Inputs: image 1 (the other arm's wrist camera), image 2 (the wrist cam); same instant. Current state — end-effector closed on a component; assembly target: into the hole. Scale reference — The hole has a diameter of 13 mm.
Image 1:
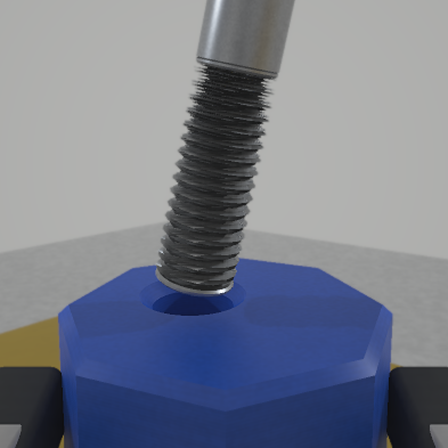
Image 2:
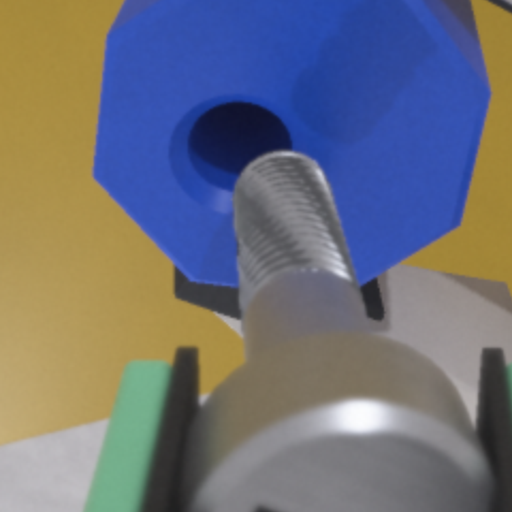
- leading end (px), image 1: x=193, y=280
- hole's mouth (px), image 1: x=192, y=293
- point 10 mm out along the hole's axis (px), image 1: x=192, y=232
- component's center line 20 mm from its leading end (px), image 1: x=220, y=148
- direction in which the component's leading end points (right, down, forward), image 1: [-0.20, 0.96, 0.18]
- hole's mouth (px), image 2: x=238, y=155
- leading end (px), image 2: x=281, y=194
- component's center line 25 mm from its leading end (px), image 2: x=298, y=292
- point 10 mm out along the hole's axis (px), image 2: x=229, y=199
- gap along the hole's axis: 4 mm
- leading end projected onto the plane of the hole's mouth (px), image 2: x=284, y=175
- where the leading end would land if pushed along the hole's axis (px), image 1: x=194, y=309
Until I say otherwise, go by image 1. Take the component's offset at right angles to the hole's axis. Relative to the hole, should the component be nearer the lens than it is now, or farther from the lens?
Farther
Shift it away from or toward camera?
Away
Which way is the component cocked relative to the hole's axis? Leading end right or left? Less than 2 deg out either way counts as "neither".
left
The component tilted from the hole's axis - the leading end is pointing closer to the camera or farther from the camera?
farther
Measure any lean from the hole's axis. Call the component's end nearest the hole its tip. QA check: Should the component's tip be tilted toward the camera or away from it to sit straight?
The tip should be tilted 3° toward the camera.
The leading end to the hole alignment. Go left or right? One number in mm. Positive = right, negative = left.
0
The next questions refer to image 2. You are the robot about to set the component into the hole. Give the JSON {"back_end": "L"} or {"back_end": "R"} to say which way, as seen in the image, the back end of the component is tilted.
{"back_end": "R"}
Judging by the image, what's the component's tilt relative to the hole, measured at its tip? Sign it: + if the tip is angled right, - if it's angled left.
-6°
